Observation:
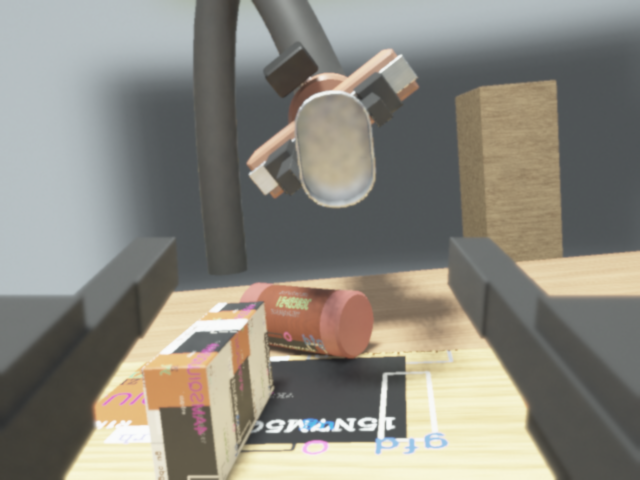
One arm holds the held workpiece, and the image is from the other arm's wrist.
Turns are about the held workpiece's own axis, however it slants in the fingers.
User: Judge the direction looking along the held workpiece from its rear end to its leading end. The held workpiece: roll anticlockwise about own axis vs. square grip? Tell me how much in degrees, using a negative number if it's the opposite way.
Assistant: 31
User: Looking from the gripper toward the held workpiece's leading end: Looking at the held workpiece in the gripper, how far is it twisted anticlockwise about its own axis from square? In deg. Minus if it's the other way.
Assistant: 31
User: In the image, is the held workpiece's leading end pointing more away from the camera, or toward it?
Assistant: Toward
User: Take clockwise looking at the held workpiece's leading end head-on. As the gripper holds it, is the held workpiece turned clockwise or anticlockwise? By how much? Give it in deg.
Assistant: 31° clockwise
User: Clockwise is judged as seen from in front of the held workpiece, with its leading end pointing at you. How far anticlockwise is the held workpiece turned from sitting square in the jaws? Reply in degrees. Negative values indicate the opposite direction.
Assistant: -31
